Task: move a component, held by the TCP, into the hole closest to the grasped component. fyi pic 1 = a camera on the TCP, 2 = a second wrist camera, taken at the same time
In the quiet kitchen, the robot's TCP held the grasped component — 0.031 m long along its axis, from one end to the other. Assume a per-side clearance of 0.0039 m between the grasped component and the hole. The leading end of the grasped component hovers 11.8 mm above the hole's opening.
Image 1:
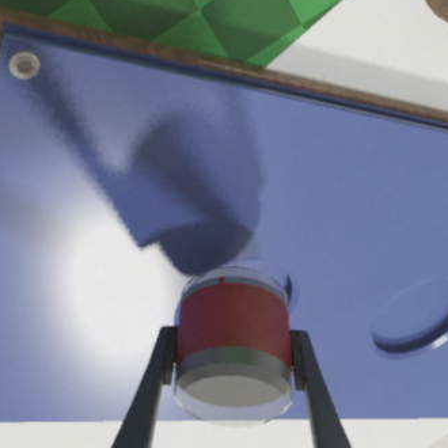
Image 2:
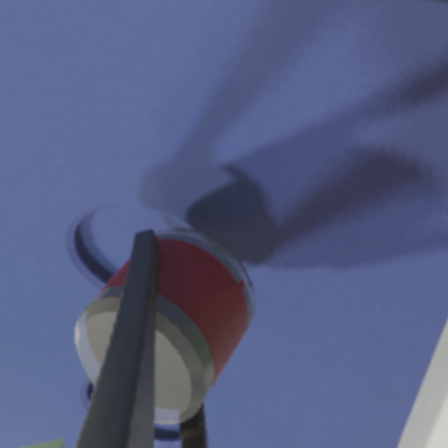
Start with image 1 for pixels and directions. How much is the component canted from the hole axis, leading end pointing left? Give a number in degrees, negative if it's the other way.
-21

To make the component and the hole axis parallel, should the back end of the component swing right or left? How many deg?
right, 21°

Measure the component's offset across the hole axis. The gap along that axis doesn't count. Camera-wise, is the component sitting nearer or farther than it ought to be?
nearer

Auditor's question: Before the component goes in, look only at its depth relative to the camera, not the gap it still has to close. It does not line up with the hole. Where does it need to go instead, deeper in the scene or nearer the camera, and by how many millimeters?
Deeper in the scene, 21 mm

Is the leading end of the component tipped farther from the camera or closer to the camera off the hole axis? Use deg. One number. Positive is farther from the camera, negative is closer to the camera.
-1

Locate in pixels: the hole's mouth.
[237, 307]

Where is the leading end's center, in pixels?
[233, 294]

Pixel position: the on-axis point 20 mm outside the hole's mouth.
[260, 359]

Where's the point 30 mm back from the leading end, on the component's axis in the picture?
[232, 397]

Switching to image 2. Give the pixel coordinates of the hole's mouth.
[142, 260]

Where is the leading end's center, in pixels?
[197, 280]

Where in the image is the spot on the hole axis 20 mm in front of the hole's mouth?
[121, 327]

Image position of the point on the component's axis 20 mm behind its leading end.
[158, 333]

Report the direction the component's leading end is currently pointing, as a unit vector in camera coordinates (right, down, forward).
[0.50, -0.33, 0.80]

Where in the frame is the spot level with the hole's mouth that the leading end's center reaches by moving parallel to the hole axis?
[207, 240]

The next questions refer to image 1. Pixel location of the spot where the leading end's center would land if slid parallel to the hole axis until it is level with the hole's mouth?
[220, 265]

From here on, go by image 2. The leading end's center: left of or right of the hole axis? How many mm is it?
right, 14 mm

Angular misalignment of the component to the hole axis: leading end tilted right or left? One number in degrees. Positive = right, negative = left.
16

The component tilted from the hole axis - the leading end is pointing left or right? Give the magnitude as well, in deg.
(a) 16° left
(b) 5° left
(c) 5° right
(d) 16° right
d
